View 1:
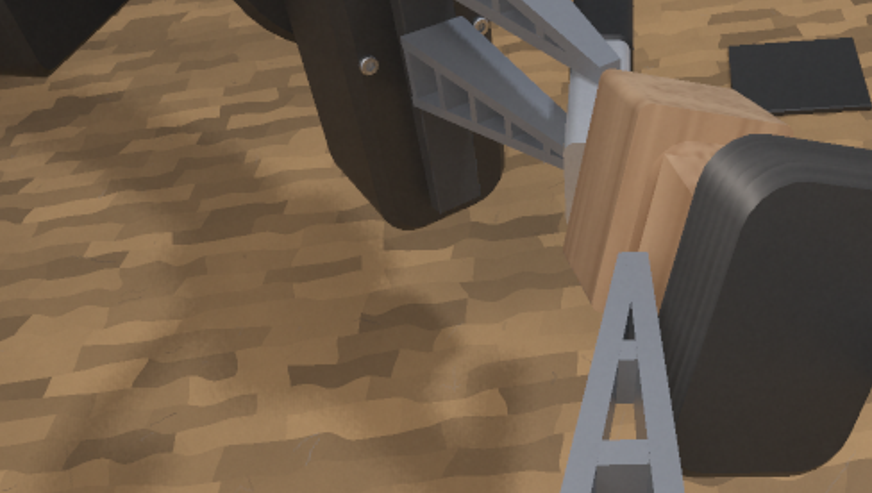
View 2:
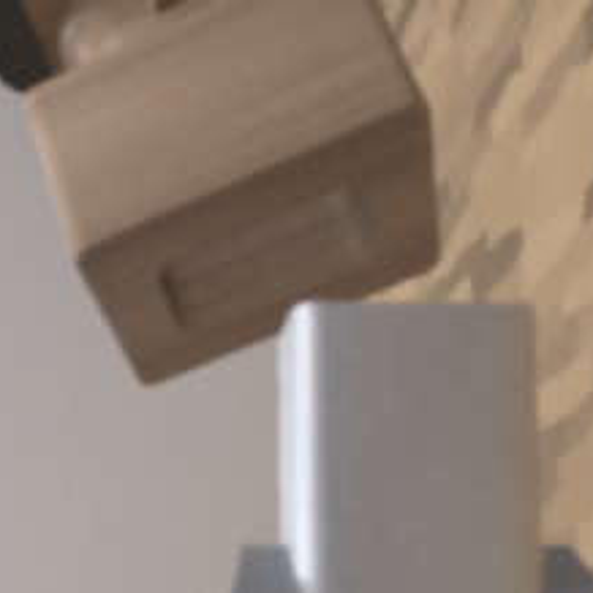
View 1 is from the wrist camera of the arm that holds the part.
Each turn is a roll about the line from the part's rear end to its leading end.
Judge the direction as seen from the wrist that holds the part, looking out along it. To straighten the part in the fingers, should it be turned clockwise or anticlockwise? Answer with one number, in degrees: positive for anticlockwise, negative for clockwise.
12

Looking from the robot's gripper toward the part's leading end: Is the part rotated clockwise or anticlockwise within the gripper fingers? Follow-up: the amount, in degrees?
Clockwise, 12°

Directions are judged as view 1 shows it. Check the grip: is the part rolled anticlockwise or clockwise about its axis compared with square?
Clockwise
